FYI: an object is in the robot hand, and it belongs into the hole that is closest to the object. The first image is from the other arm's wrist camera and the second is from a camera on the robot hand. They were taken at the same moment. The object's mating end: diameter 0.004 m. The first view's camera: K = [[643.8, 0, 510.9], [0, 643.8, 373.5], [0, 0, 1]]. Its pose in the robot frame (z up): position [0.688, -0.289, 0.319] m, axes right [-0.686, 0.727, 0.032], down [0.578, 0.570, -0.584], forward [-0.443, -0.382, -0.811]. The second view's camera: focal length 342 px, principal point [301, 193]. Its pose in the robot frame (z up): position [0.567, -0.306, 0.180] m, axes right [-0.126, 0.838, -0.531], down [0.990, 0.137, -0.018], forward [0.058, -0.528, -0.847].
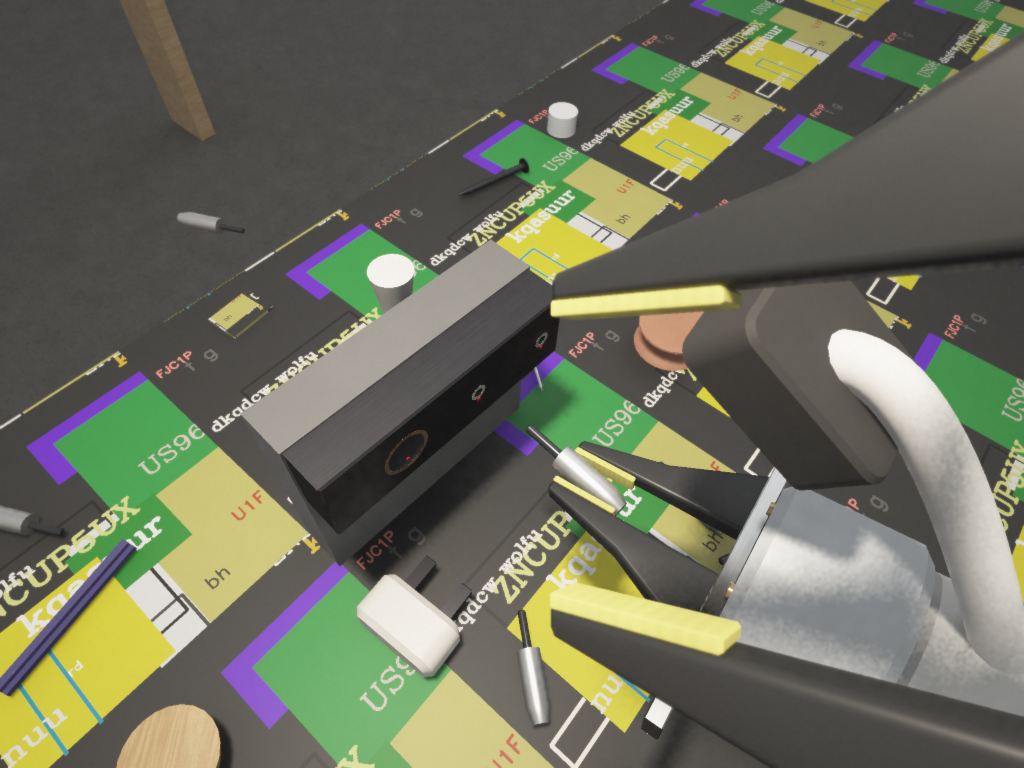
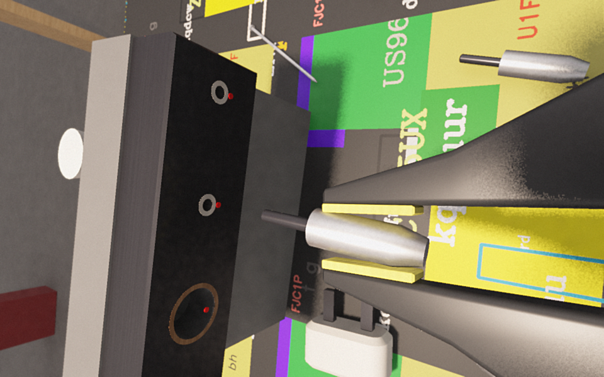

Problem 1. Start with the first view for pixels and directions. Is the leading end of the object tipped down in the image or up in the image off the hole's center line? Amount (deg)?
up, 2.4°
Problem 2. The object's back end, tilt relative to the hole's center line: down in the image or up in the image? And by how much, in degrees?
down, 2.4°
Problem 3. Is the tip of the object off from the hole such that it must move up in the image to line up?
no
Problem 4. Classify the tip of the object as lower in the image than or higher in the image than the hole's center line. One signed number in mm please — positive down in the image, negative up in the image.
-2
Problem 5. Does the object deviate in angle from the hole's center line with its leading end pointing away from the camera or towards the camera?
towards
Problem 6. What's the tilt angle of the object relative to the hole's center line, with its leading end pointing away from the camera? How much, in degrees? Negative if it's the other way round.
-2.5
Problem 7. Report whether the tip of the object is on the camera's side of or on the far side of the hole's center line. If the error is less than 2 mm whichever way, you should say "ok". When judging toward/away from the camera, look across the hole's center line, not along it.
ok
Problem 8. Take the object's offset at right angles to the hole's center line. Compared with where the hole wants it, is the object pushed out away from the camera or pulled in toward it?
Pulled in
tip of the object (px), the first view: [528, 427]
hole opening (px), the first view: [478, 392]
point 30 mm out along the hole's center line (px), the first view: [531, 435]
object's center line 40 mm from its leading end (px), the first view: [603, 494]
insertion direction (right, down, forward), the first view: [-0.73, -0.57, 0.38]
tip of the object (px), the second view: [263, 215]
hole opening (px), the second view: [207, 205]
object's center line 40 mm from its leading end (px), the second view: [391, 244]
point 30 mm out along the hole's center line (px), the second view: [274, 220]
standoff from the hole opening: 27 mm
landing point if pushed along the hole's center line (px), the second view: [203, 201]
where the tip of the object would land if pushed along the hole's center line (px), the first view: [480, 388]
